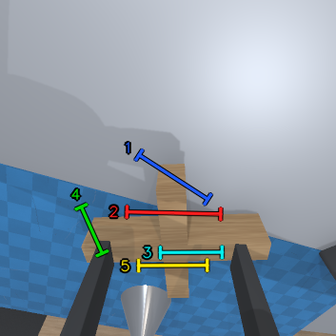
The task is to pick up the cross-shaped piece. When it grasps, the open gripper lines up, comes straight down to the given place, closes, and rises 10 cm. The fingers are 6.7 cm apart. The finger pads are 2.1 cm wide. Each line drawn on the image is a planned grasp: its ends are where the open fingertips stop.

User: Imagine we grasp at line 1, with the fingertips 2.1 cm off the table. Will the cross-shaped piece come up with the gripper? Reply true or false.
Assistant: false
